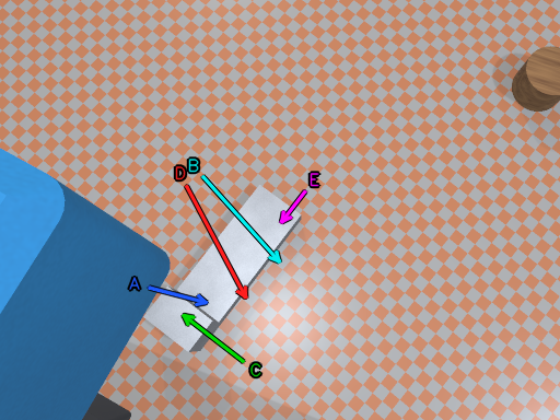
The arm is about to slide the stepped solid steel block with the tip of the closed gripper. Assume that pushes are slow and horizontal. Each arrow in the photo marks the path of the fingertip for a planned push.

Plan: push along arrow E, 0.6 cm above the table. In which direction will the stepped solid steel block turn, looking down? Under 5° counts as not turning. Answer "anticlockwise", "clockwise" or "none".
none
